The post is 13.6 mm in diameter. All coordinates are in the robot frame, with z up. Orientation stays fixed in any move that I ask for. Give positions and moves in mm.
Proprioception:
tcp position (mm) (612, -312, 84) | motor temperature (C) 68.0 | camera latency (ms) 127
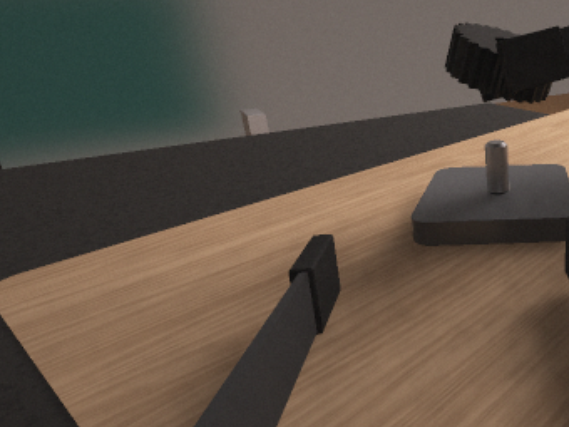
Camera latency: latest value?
127 ms
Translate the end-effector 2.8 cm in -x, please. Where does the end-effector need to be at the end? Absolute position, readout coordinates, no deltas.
(584, -312, 84)
